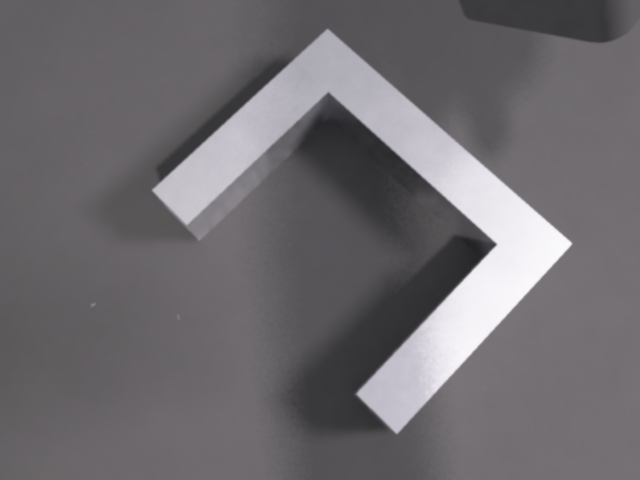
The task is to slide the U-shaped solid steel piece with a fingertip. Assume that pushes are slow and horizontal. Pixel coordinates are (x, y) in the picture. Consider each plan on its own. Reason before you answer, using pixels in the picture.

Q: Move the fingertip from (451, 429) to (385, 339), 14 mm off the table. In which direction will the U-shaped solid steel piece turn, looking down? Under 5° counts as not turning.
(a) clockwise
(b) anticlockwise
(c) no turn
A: Center of mass: (378, 204)
Looking along the push, its line passes 37 mm left of the center of mass.
Pushing on the left turns it clockwise.
Answer: a

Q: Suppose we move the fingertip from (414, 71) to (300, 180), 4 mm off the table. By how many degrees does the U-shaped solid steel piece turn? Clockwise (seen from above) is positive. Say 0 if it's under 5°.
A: Center of mass: (378, 204)
Looking along the push, its line passes 40 mm right of the center of mass.
Pushing on the right turns it counterclockwise.
Answer: -30

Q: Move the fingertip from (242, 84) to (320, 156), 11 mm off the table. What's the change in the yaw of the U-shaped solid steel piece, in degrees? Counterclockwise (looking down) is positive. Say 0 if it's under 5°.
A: Center of mass: (378, 204)
Looking along the push, its line passes 1 mm right of the center of mass.
That leaves almost no lever to turn it.
Answer: 0

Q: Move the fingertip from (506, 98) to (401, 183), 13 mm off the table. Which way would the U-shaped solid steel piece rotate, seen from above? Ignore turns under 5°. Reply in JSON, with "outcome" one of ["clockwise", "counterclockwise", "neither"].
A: Center of mass: (378, 204)
Looking along the push, its line passes 1 mm right of the center of mass.
That leaves almost no lever to turn it.
Answer: {"outcome": "neither"}

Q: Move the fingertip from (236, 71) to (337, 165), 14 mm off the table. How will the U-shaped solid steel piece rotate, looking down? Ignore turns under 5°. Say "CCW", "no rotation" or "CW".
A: Center of mass: (378, 204)
Looking along the push, its line passes 1 mm left of the center of mass.
That leaves almost no lever to turn it.
Answer: no rotation

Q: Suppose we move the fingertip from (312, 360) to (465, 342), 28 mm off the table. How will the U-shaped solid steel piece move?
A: Center of mass: (378, 204)
Looking along the push, its line passes 74 mm right of the center of mass.
Pushing on the right turns it counterclockwise.
Answer: It slides, and turns counterclockwise by about 15° (seen from above).

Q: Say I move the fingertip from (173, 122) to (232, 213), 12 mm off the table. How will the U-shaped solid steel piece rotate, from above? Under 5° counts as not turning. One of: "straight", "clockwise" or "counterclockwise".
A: Center of mass: (378, 204)
Looking along the push, its line passes 64 mm right of the center of mass.
Pushing on the right turns it counterclockwise.
Answer: counterclockwise

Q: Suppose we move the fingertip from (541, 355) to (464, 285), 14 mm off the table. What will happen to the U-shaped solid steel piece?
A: Center of mass: (378, 204)
The line of the push goes through the center of mass.
That leaves almost no lever to turn it.
Answer: It slides along with almost no turn.
